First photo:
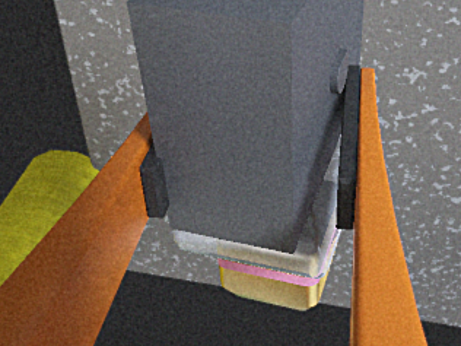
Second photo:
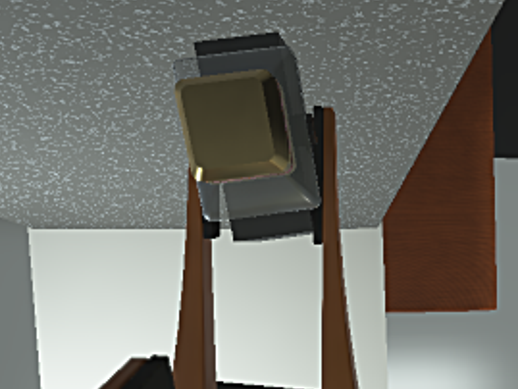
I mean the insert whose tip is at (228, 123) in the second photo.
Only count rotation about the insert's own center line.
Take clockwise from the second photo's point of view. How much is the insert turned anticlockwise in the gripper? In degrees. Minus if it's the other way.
11
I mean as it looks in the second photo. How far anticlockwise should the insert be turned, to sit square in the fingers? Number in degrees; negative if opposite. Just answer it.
-11
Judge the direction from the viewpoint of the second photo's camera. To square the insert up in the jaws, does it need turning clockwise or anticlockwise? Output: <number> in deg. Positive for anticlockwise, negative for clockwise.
-11
